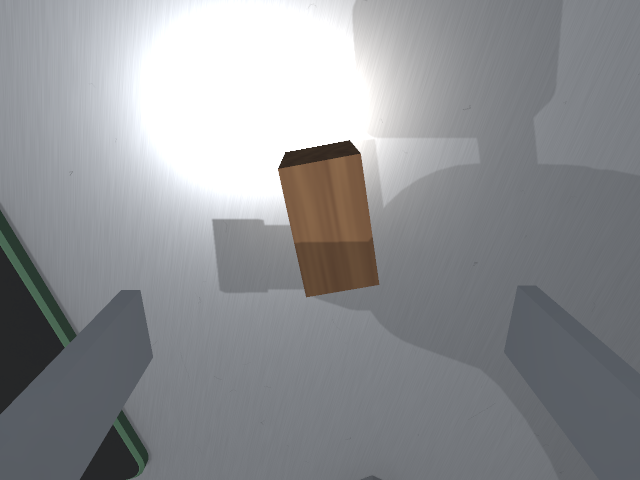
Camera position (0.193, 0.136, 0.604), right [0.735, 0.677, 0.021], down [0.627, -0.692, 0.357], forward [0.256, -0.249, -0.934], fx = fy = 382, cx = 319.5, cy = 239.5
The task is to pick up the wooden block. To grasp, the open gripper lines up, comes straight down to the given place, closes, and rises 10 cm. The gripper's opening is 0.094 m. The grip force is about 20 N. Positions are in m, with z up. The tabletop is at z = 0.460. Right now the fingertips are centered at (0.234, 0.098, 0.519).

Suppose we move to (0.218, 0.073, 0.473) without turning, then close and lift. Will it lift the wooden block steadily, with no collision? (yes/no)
no

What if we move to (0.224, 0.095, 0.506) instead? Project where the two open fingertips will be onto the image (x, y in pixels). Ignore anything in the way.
(128, 286) and (457, 283)

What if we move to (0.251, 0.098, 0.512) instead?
(209, 344) and (534, 340)

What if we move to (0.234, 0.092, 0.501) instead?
(159, 303) and (465, 300)

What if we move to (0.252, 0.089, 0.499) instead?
(204, 338) and (491, 334)

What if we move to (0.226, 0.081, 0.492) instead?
(131, 298) and (416, 294)
